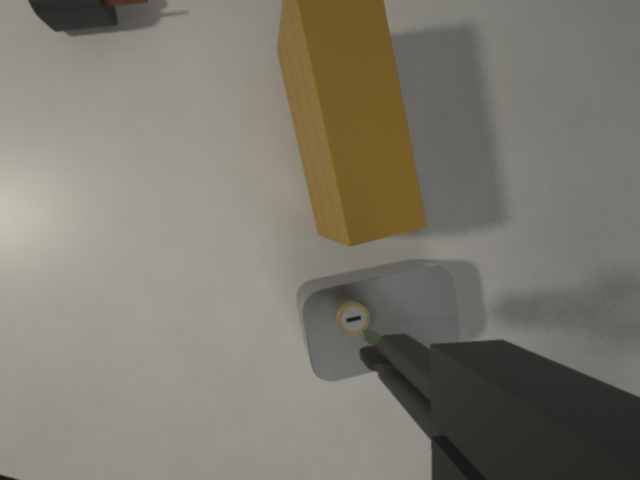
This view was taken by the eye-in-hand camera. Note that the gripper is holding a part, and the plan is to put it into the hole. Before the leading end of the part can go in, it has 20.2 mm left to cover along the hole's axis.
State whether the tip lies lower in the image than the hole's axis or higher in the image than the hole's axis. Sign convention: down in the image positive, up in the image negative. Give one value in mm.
0
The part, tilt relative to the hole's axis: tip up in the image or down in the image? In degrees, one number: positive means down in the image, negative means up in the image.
4
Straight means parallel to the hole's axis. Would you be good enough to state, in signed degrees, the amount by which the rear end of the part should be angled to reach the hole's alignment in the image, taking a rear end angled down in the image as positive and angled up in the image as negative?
+4°
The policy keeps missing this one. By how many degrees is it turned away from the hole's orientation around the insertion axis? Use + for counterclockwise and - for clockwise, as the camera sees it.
-10°
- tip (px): (365, 331)
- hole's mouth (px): (353, 319)
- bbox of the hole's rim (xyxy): [346, 315, 361, 322]
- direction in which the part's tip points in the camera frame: [-0.15, -0.01, 0.99]
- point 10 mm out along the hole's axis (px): (358, 324)
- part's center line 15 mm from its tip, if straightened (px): (375, 342)
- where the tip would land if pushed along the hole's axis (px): (354, 319)
